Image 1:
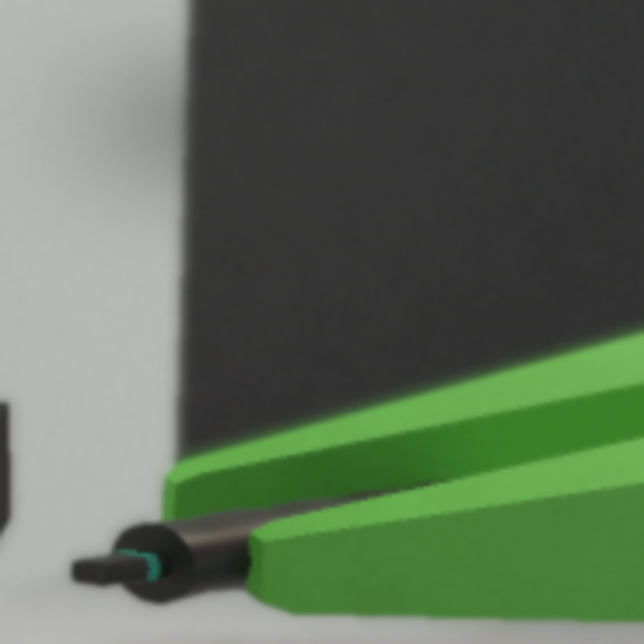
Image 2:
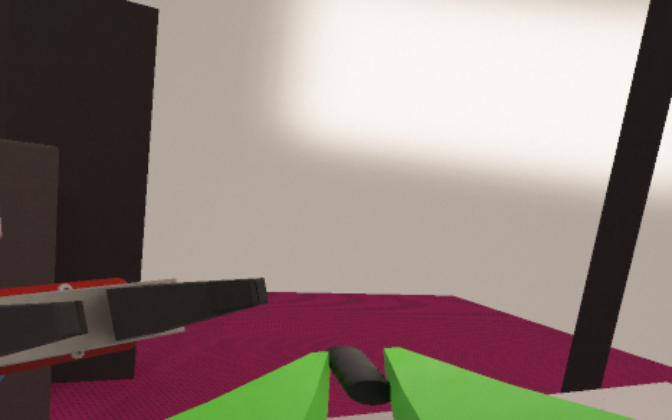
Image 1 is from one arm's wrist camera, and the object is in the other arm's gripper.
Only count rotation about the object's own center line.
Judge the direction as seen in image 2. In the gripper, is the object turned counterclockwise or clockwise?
clockwise
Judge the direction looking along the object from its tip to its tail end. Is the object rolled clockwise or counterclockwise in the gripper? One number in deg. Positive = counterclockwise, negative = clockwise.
11
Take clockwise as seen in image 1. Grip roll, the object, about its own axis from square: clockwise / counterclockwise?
counterclockwise
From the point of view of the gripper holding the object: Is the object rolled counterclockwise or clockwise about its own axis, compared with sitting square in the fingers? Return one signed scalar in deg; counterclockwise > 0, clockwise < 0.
-11
